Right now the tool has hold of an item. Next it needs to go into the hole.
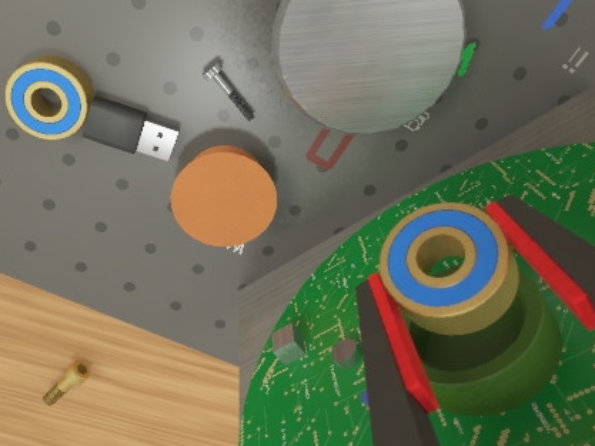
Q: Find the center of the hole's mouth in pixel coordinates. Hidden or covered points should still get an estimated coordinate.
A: (460, 317)
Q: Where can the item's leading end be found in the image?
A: (452, 276)
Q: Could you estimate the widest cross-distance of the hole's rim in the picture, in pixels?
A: 118 px
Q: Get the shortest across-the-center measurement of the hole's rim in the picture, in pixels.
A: 88 px
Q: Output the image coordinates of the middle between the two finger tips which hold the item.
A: (436, 250)
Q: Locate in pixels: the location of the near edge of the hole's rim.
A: (486, 358)
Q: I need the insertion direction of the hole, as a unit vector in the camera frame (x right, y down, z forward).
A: [0.56, 0.74, 0.36]
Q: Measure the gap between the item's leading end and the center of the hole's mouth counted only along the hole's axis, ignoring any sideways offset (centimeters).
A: 1.18 cm
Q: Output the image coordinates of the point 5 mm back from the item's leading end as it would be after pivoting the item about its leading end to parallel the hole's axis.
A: (442, 260)
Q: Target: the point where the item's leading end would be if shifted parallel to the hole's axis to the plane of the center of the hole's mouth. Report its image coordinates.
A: (475, 312)
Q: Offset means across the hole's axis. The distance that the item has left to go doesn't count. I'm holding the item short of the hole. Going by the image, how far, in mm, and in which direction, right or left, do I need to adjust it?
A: 3.3 mm, left
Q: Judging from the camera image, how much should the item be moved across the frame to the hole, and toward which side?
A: 3.3 mm toward the left
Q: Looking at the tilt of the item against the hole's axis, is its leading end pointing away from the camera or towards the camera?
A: Away
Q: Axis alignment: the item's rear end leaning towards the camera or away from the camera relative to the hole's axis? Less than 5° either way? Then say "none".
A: Towards
